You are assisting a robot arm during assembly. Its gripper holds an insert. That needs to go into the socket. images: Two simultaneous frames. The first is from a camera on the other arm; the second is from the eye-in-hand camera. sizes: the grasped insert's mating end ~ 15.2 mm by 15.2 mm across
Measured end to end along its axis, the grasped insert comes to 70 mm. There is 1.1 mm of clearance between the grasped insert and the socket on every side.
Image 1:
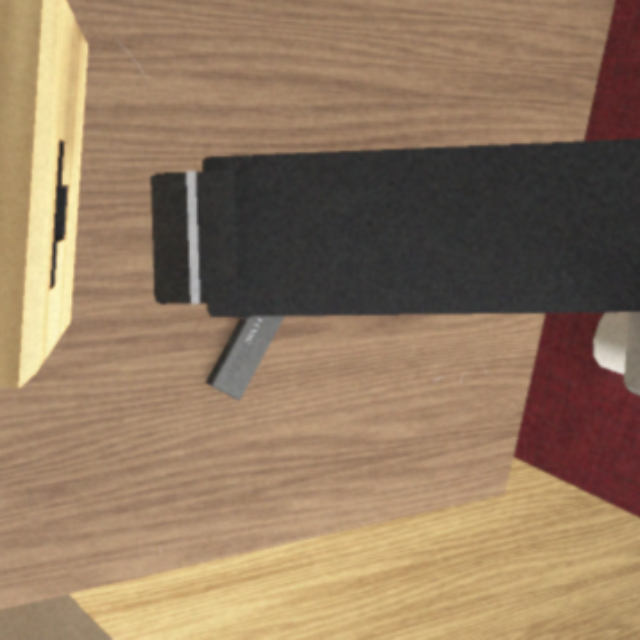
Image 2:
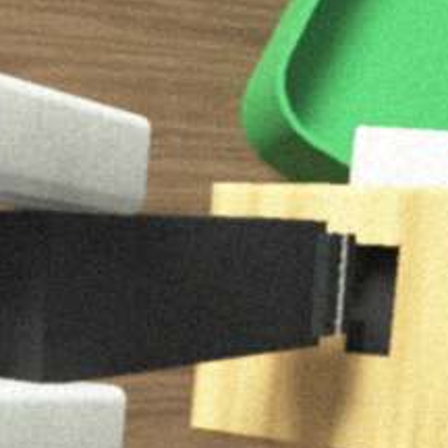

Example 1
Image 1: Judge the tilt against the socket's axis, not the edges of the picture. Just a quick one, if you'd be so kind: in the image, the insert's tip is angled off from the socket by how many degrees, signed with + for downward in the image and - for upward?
+5.6°
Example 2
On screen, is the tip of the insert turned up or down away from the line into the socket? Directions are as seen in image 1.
down
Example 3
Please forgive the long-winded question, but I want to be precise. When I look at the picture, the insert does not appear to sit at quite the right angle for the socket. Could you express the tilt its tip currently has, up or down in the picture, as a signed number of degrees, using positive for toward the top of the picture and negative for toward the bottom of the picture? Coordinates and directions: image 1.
-5.6°
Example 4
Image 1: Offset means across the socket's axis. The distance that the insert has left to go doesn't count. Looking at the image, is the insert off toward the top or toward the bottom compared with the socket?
It's off toward the bottom of the image.
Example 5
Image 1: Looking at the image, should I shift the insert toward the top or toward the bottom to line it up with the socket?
Shift it toward the top of the image.
